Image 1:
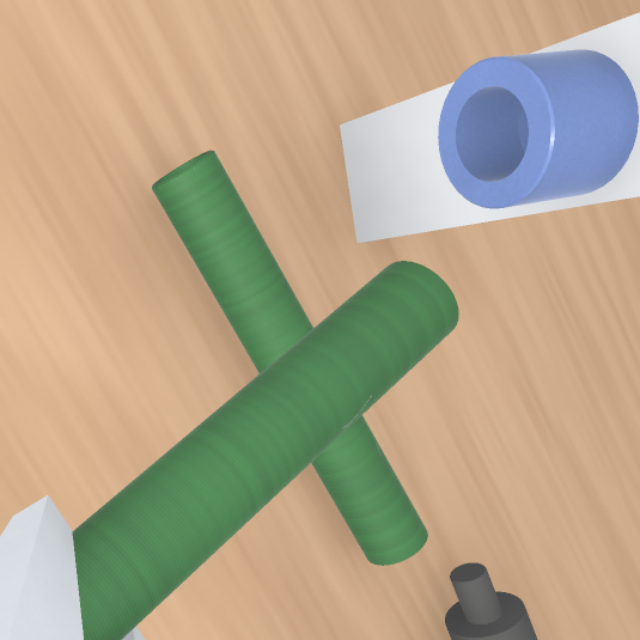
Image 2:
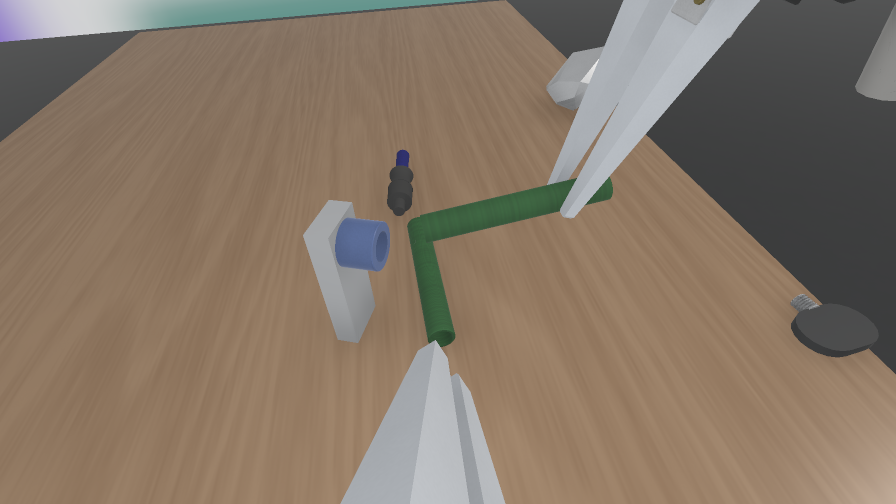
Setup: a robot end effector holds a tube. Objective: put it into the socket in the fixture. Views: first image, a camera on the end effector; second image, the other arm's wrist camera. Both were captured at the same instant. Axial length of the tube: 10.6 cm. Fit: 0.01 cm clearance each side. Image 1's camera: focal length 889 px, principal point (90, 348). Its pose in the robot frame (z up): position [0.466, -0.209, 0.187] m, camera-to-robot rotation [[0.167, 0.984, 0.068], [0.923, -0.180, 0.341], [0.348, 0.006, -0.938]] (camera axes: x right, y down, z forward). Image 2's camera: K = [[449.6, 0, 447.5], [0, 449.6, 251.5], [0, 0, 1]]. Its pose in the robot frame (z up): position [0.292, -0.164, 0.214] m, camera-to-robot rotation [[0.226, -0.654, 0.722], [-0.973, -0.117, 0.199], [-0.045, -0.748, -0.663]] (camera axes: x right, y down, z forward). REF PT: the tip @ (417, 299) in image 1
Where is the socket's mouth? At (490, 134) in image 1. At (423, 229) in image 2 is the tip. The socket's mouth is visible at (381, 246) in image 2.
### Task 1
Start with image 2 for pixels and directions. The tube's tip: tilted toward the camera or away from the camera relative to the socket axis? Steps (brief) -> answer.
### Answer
If it were straight, the tube would be seen about 75° from end-on
It's seen about 89° from end-on
Its back end leans 89 - 75 = 14° away from the camera, so its tip points toward the camera
Answer: Toward
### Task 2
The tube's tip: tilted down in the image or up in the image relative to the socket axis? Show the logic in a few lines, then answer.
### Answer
Tip at (423, 229)
50 mm back along its center line: (509, 208)
If it were straight, that would be at (512, 239)
The difference has a component of 31.3 px up in the image
At about 1.83 px/mm, that's 31.3 / 1.83 = 17.1 mm
Its back end leans asin(17.1 / 50) = 20° that way, so its tip points down in the image
Answer: Down
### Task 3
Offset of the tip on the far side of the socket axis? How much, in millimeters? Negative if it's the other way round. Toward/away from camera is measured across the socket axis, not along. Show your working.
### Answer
Image 2: tip at (423, 229), socket at (381, 246)
Image 1: tip at (417, 299), socket at (490, 134)
Let g be the gap along the axis, d the offset away from image 2's camera, and s the offset downward in image 2
s ≈ -11.8 mm
In image 2 it looks 21.5 mm out along the axis: 0.94 g + 0.34 d + 0.01 s = 21.5
In image 1 it looks 27.3 mm across the axis (down is positive): 0.82 d - 0.57 s = 27.3
Solving: g = 13.9 mm, d = 25.1 mm
Answer: 25.1
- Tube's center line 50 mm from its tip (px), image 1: (228, 467)
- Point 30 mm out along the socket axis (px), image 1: (348, 152)
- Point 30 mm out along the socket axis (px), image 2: (438, 253)
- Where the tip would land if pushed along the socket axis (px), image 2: (399, 226)
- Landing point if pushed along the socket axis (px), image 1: (478, 287)
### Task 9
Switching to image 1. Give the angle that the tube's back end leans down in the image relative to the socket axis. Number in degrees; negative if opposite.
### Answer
23
